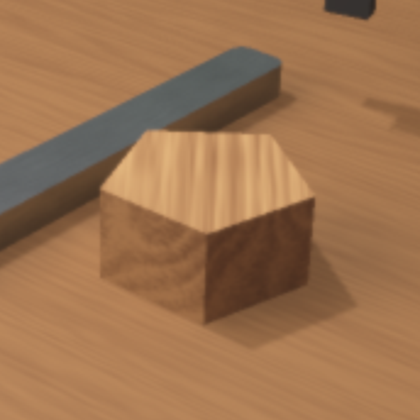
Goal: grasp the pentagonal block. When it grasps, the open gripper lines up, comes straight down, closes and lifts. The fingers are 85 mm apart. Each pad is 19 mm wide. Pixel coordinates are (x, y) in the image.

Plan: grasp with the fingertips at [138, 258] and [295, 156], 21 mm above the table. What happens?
It's held firmly, and lifts cleanly.
